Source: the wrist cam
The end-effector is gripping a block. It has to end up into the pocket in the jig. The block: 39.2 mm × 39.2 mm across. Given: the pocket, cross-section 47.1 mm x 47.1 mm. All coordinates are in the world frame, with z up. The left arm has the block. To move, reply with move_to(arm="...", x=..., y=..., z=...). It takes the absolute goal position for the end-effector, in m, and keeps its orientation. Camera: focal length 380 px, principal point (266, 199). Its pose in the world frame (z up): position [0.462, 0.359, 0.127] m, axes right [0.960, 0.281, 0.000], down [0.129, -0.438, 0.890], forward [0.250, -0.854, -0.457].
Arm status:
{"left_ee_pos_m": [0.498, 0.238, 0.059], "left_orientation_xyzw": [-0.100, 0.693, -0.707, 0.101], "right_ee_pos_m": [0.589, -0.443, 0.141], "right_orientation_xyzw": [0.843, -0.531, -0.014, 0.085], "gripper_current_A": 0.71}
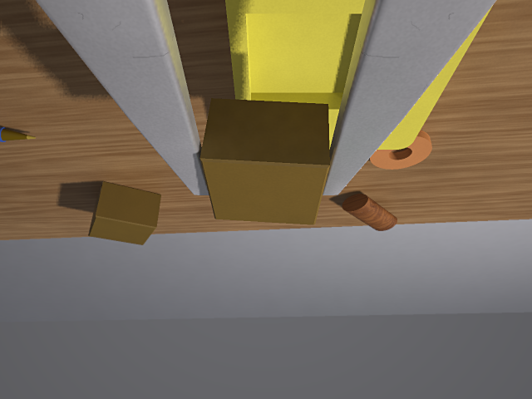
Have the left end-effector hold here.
move_to(arm="left", x=0.498, y=0.238, z=0.059)
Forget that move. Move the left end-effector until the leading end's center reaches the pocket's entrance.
move_to(arm="left", x=0.510, y=0.253, z=0.034)
